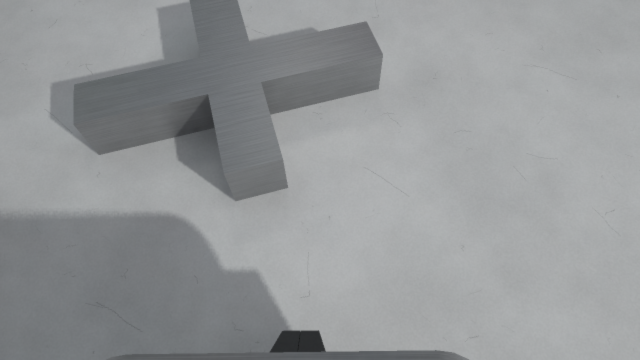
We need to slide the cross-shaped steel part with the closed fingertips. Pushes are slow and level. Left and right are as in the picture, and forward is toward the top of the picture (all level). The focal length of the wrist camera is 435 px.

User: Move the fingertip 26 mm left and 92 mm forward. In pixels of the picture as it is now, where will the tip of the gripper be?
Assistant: (245, 116)

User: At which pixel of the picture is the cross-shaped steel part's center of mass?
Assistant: (235, 86)

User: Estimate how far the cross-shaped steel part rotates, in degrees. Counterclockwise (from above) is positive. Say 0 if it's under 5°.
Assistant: 0

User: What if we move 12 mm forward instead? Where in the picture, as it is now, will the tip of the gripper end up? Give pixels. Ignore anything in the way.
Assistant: (301, 300)

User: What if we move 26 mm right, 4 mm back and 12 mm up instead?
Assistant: (385, 342)
